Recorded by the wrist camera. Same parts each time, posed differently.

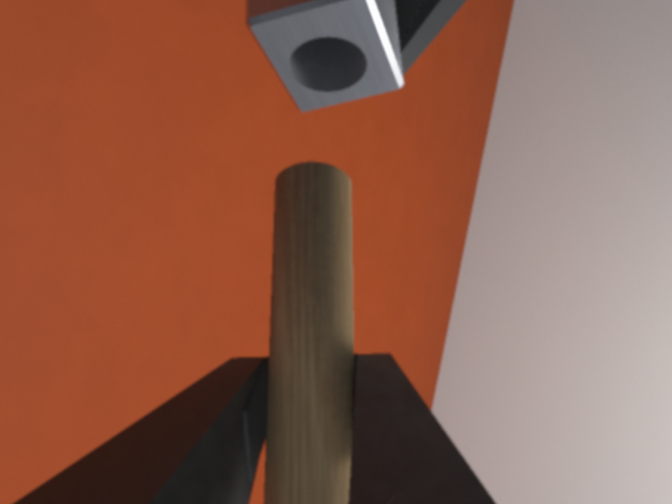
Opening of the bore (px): [328, 65]
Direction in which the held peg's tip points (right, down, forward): [-0.04, -0.92, 0.39]

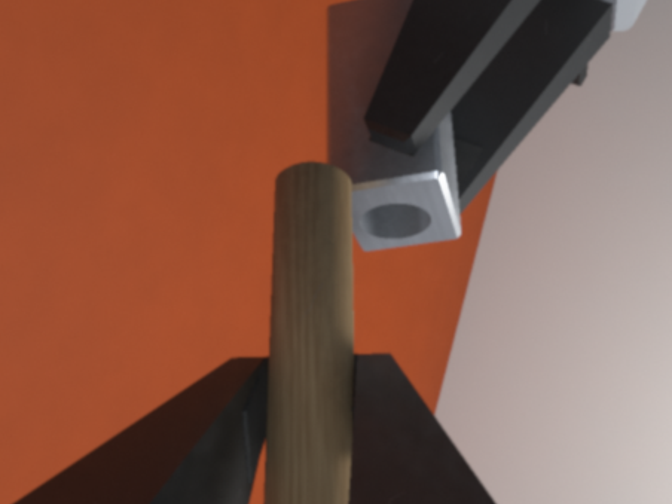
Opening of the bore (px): [395, 222]
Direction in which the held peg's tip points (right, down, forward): [-0.04, -0.92, 0.39]

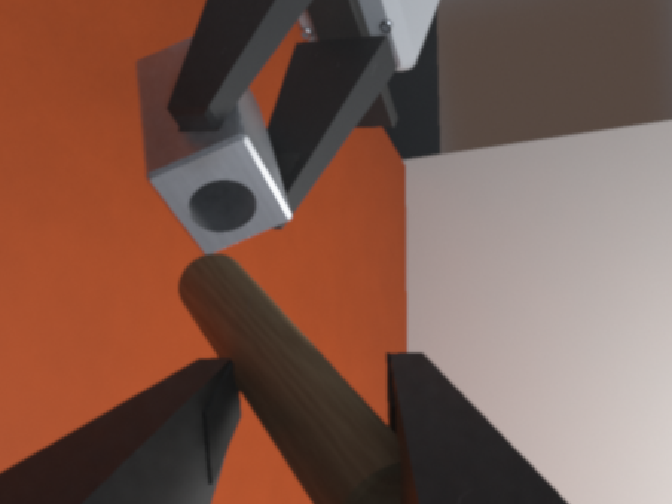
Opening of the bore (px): [222, 207]
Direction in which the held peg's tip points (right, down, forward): [-0.49, -0.39, 0.78]

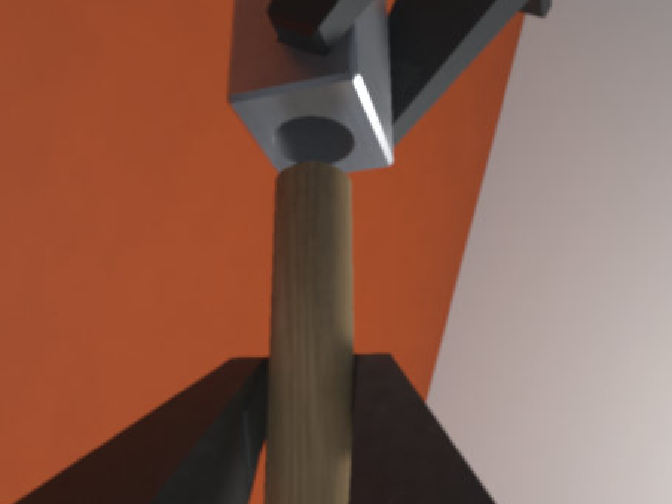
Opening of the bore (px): [313, 142]
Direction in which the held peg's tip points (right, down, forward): [-0.04, -0.92, 0.39]

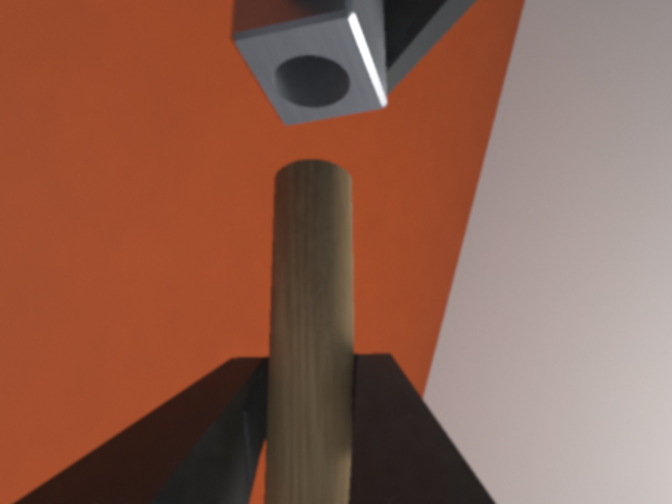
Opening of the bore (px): [311, 82]
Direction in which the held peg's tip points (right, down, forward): [-0.03, -0.93, 0.36]

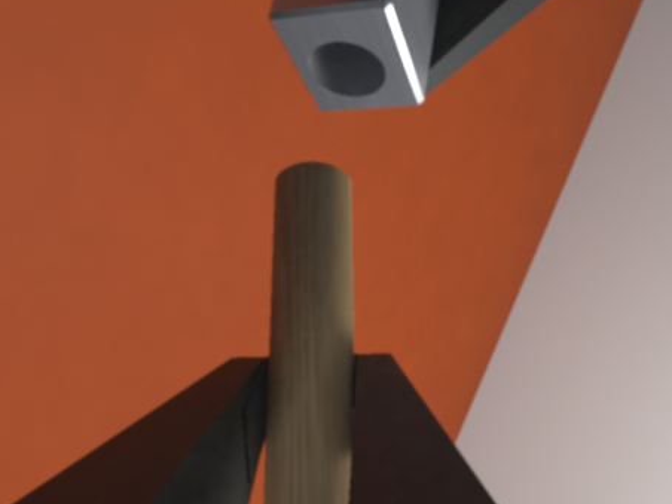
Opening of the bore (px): [347, 70]
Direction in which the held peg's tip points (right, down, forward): [-0.04, -0.92, 0.39]

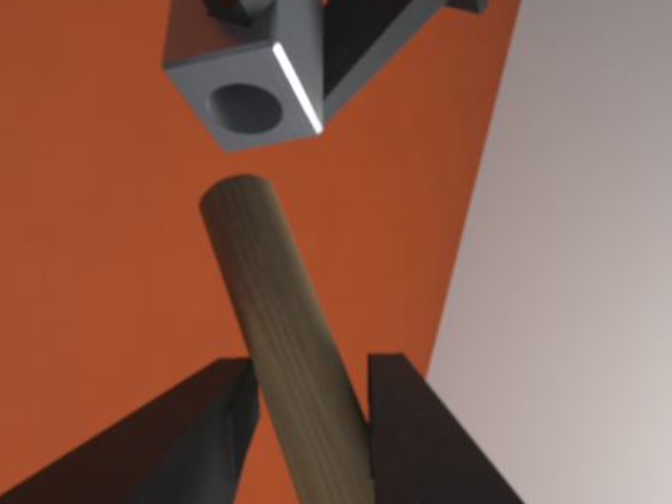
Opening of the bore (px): [245, 110]
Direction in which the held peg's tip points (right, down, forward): [-0.38, -0.84, 0.39]

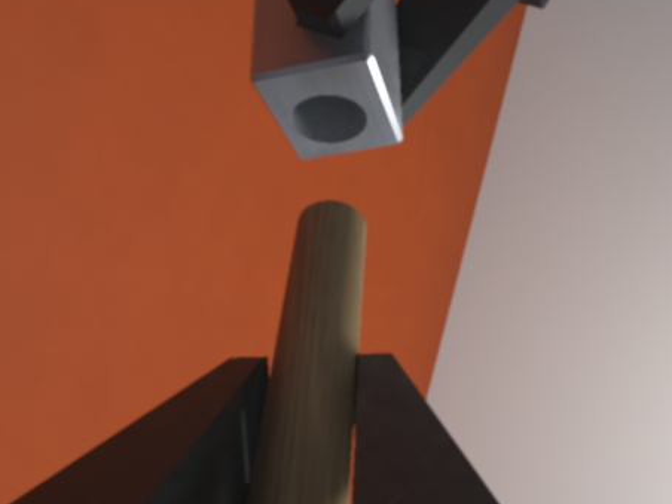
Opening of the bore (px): [329, 120]
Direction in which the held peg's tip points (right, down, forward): [0.02, -0.71, 0.71]
